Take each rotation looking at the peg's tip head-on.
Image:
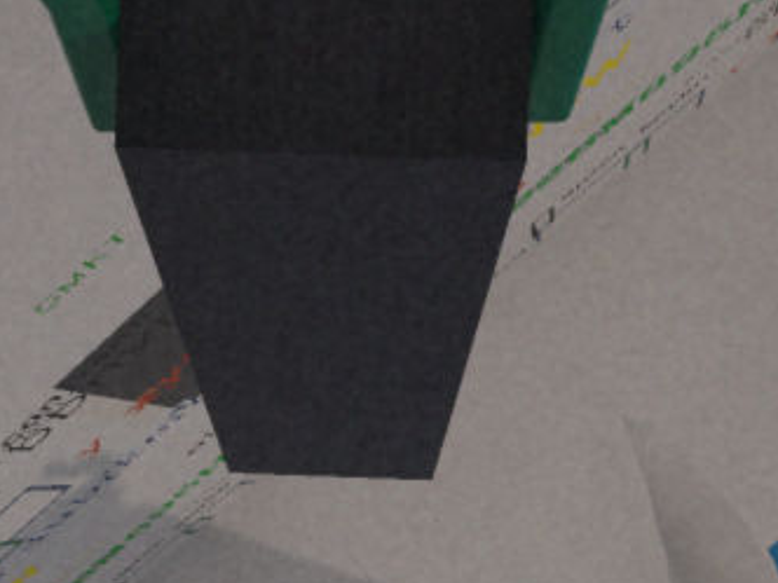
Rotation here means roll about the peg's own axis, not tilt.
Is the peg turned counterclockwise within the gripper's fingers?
Yes
